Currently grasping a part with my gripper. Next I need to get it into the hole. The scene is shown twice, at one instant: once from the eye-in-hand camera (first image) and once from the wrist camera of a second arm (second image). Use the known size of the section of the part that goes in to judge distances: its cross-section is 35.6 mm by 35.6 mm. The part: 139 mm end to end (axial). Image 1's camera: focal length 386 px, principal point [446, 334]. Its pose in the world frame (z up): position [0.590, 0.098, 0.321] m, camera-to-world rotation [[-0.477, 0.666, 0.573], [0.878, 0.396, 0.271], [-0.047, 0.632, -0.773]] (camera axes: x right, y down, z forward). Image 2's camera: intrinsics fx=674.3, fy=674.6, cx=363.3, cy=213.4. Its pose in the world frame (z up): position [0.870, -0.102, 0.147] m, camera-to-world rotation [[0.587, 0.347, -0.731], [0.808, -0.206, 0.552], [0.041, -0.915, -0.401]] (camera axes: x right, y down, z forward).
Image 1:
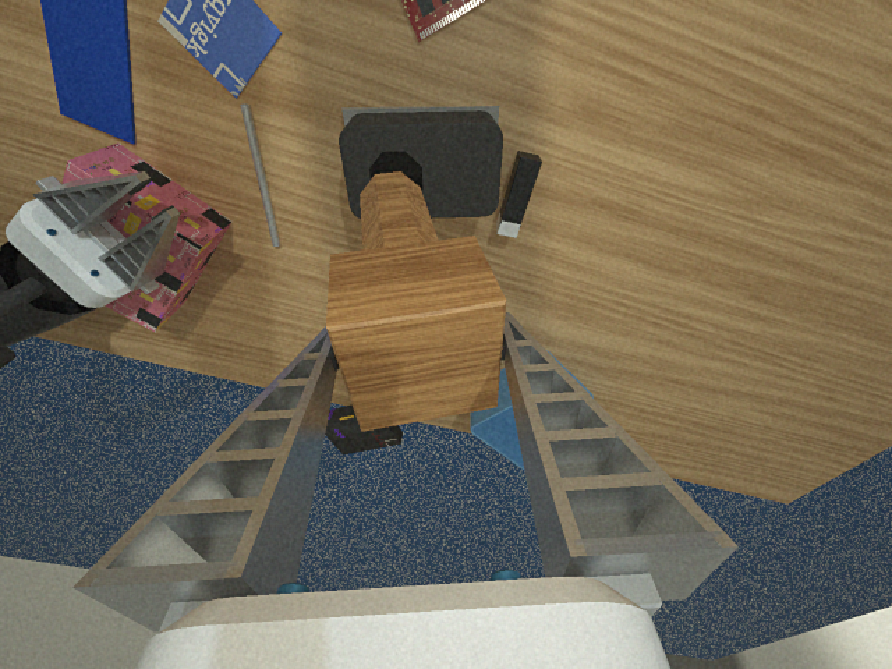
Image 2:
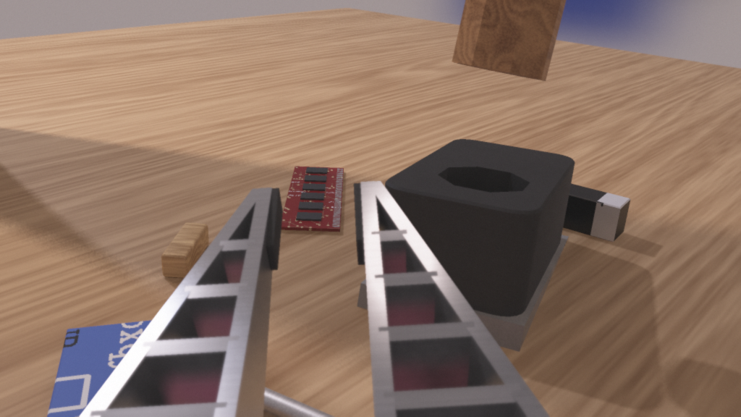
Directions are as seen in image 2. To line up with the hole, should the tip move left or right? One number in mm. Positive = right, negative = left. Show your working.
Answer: Tip at [498, 71], hole at [483, 178]
Gap along the axis ≈ 44.4 mm
Pushed straight in, it lands at [483, 178]
Its miss has a component of 0.0 px left
Scale that way ≈ 2.42 px/mm
Offset = 0.0 / 2.42 = 0.0 mm
=> 0.0

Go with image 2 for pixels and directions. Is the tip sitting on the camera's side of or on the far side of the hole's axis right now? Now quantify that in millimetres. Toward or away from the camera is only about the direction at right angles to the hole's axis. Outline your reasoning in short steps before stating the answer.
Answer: Image 2: tip at [498, 71], hole at [483, 178]
Image 1: tip at [392, 203], hole at [396, 179]
Let g be the gap along the axis, d the offset away from image 2's camera, and s the offset to the right in image 2
s ≈ 0.0 mm
In image 2 it looks 42.9 mm out along the axis: 0.97 g + 0.26 d = 42.9
In image 1 it looks 0.0 mm across the axis (right is positive): 0.88 d + 0.48 s = 0.0
Solving: g = 44.2 mm, d = 0.0 mm
=> 0.0 mm

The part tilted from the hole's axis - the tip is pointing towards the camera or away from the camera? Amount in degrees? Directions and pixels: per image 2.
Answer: 7° towards
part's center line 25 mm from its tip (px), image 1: [395, 222]
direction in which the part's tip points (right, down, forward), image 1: [-0.18, -0.67, 0.72]
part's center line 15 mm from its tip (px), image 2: [508, 33]
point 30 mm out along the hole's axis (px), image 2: [493, 107]
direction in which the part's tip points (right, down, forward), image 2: [-0.19, 0.96, 0.22]
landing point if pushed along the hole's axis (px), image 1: [396, 179]
